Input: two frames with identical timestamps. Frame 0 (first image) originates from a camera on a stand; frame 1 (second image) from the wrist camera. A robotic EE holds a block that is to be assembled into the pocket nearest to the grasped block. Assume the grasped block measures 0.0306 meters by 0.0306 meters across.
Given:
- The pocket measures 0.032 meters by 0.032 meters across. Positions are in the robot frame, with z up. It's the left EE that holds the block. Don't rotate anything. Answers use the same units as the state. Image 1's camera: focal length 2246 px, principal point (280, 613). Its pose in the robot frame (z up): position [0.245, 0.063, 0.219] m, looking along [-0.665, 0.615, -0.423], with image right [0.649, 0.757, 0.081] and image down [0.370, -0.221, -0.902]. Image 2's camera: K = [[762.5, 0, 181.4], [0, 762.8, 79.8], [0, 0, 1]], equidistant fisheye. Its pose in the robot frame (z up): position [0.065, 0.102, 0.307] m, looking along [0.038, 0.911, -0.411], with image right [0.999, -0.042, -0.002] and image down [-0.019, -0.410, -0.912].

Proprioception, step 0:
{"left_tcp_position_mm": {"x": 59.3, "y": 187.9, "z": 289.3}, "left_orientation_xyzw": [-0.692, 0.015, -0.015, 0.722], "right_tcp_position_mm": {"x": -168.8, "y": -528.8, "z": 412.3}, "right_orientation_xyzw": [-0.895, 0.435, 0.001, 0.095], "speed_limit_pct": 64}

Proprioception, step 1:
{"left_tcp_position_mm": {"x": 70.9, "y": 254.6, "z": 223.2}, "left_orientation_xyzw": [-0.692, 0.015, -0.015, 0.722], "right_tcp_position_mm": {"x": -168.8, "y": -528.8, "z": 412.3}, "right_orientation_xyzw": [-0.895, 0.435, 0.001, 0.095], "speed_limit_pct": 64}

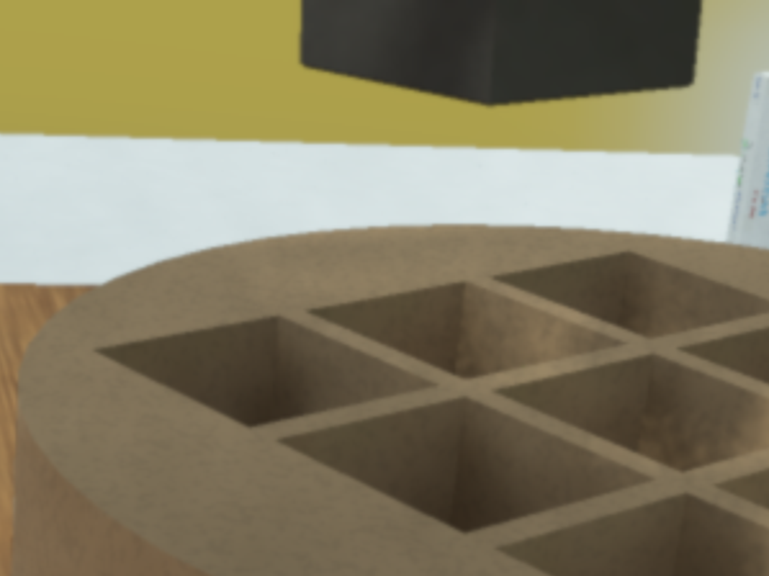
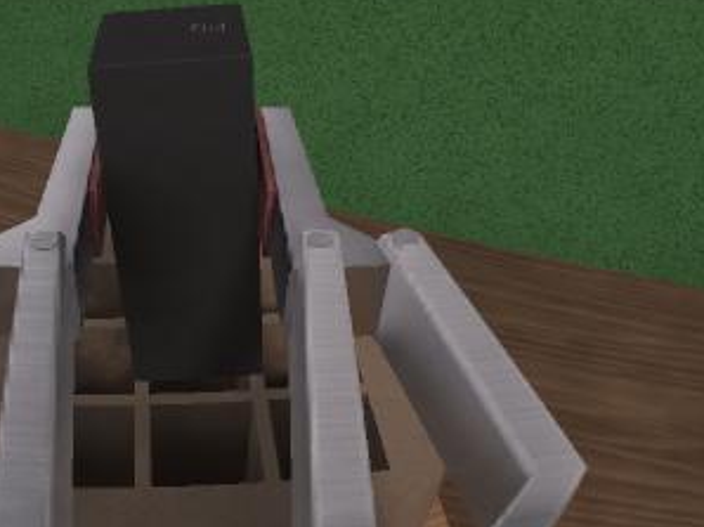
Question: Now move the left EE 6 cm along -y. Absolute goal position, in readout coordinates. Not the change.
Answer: {"x": 70.9, "y": 194.6, "z": 223.2}

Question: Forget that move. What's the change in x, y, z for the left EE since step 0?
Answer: {"x": 11.6, "y": 66.7, "z": -66.1}

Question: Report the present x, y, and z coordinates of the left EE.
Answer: {"x": 70.9, "y": 254.6, "z": 223.2}

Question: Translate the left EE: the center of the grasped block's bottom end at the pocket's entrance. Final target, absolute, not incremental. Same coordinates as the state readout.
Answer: {"x": 73.3, "y": 254.8, "z": 178.9}
